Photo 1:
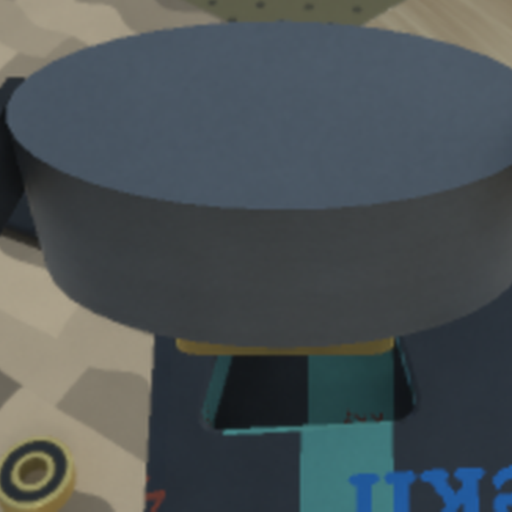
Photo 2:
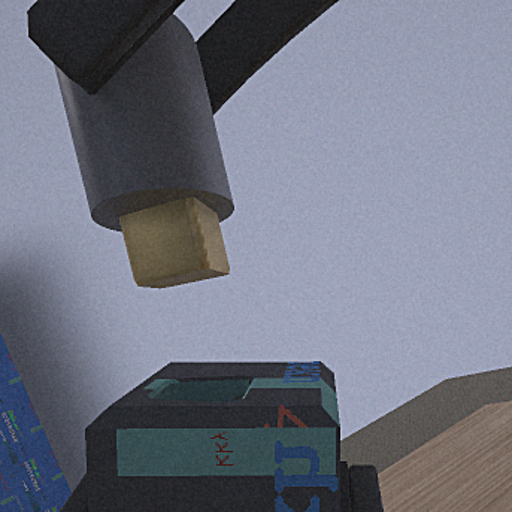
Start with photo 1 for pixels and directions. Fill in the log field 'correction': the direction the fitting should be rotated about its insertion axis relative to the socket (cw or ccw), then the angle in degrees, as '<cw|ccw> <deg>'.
ccw 2
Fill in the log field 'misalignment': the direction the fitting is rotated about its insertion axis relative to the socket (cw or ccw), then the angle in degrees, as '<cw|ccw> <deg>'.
cw 2
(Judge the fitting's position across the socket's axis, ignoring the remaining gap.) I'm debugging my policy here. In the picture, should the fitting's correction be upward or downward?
Downward
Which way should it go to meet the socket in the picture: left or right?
Right
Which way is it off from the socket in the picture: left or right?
Left
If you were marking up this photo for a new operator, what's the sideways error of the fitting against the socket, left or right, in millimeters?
Left, 0.9 mm
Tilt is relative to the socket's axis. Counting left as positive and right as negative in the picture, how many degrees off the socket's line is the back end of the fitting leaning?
-3°
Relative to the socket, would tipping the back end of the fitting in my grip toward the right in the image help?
No
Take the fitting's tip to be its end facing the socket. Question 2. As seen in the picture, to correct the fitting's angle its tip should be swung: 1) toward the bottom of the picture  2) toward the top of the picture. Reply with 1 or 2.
2
